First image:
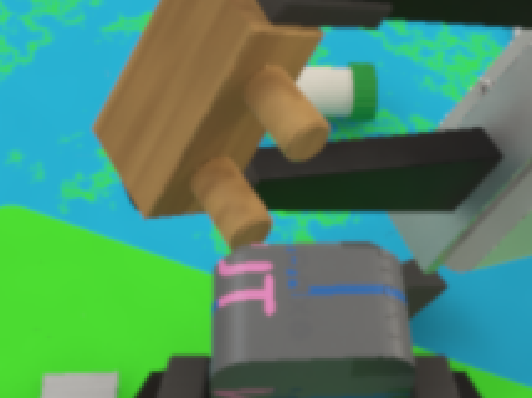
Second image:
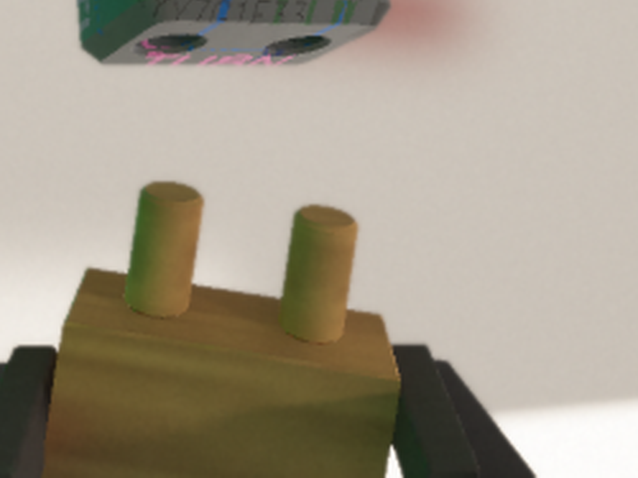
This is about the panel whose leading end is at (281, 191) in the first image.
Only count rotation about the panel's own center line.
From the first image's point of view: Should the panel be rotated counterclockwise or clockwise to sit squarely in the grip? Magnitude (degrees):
2.2 degrees counterclockwise
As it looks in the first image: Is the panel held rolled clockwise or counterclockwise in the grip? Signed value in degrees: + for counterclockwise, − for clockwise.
-2.2
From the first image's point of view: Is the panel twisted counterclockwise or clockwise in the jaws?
clockwise
